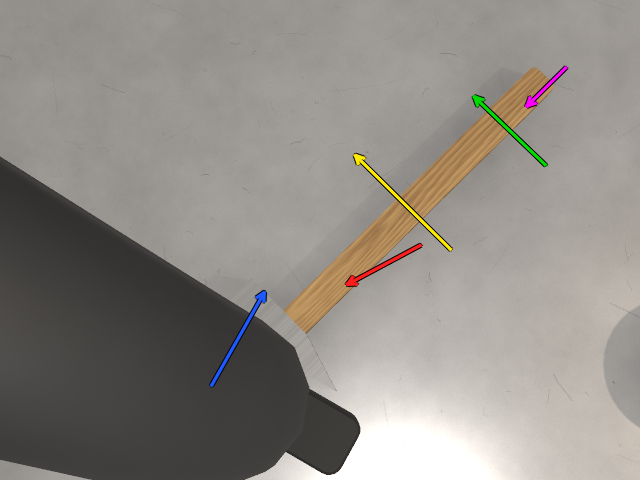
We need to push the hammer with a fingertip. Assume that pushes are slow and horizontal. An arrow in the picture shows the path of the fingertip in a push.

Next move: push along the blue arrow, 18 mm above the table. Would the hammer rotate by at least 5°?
Yes.
